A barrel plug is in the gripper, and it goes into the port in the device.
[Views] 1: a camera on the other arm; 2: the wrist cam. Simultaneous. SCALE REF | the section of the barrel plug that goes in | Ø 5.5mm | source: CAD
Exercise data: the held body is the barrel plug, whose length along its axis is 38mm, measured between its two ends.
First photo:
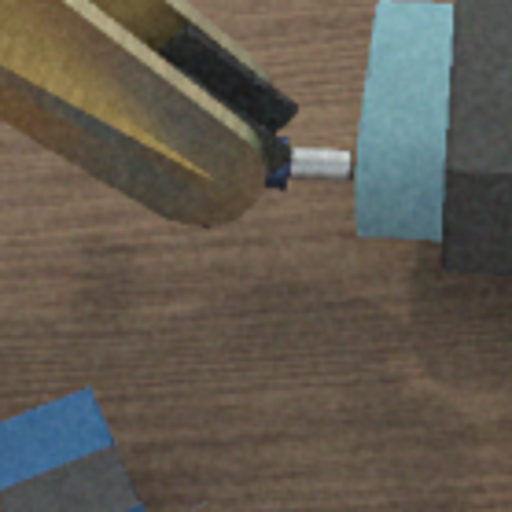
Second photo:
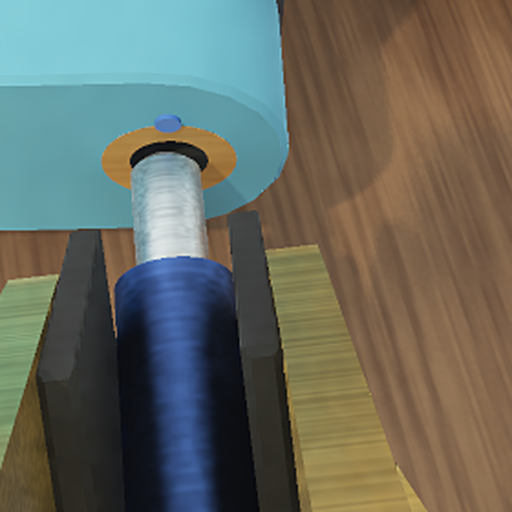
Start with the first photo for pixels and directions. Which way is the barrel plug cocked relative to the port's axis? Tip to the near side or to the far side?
far side
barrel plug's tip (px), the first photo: [354, 167]
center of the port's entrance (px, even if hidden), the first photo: [361, 174]
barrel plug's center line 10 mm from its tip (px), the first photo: [293, 164]
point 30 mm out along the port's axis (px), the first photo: [184, 165]
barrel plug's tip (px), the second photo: [164, 165]
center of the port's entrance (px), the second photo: [169, 161]
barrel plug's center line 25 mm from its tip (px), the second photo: [190, 470]
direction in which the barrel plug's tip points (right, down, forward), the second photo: [-0.08, -0.77, 0.63]
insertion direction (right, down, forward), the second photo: [-0.02, -0.82, 0.57]
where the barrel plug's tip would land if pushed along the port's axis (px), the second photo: [164, 153]
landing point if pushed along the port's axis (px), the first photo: [361, 168]

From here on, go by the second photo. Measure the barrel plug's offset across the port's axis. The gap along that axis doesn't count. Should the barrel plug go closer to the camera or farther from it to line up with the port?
Farther
